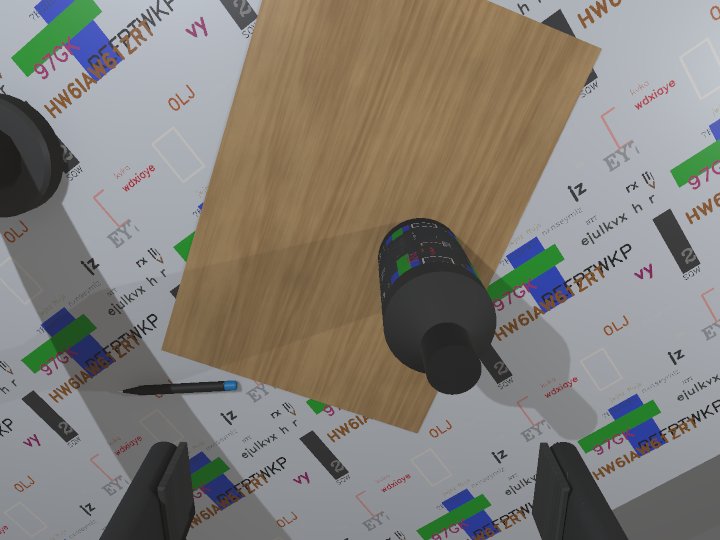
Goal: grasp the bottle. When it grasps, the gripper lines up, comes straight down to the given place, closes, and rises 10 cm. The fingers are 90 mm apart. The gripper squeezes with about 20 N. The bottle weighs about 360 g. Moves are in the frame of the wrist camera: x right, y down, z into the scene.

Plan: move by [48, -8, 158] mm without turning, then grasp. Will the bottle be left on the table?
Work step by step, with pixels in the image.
Open fingertips: [367, 356] and [535, 356]
Their height above the table: 161 mm
Way in: clear.
The fingers overlap it by 21 mm from their tips.
Width at the pads: 27 mm
Once gripped, the pads press on it head-on.
Weight: about 360 g
Center of mass: [429, 292], 4 mm horizontally from the middle of where it's gripped
The pads can hold that.
Answer: No.

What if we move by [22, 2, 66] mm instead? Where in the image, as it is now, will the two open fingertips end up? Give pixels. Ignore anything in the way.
[301, 418] and [540, 418]

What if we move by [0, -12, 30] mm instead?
[220, 405] and [505, 405]

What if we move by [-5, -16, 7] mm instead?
[180, 411] and [509, 411]

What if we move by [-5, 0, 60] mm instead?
[227, 418] and [472, 418]
